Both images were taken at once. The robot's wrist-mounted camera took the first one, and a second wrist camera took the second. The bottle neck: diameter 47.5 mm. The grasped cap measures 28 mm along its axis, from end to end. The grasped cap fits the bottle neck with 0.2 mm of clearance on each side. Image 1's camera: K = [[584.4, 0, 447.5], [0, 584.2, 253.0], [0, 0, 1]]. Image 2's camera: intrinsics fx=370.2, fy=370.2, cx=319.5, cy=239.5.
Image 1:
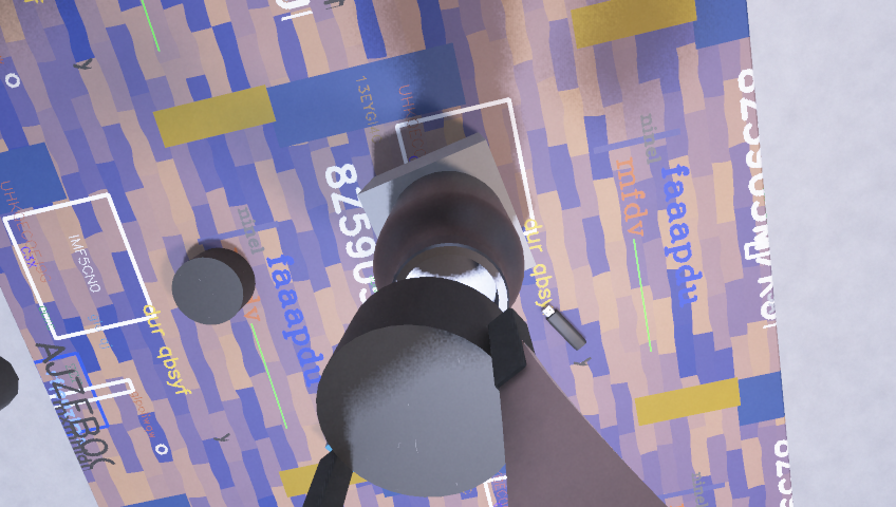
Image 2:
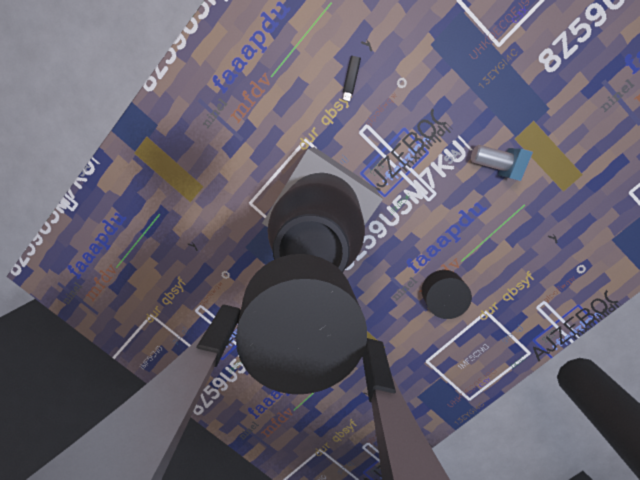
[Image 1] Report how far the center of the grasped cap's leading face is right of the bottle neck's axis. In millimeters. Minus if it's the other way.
-5.4
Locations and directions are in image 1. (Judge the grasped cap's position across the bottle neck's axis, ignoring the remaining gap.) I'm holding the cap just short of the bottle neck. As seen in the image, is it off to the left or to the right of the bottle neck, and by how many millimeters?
To the left, 5.4 mm
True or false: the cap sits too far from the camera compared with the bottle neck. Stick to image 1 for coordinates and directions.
False
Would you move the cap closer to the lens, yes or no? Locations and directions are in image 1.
No
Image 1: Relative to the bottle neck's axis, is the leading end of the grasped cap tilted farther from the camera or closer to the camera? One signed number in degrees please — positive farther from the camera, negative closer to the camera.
-7
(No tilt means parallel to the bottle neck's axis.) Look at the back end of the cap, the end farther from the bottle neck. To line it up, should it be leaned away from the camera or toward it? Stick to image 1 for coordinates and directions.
Toward it
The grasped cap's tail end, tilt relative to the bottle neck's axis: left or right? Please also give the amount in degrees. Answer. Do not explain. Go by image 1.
Left, 6 degrees
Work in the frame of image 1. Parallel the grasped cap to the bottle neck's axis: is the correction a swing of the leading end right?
No
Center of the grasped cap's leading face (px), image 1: (432, 356)
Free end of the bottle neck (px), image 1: (449, 302)
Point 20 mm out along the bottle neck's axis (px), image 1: (449, 321)
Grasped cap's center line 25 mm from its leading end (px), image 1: (418, 408)
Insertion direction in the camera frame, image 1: [0.00, -0.26, 0.97]
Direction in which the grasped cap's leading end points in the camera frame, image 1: [0.11, -0.37, 0.92]
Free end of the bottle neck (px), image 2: (310, 252)
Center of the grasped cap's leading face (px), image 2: (298, 306)
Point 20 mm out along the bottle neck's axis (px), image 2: (308, 263)
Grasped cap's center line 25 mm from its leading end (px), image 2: (302, 335)
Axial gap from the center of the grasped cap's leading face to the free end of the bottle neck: 60.0 mm
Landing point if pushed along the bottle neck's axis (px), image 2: (309, 263)
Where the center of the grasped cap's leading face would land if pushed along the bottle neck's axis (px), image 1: (435, 291)
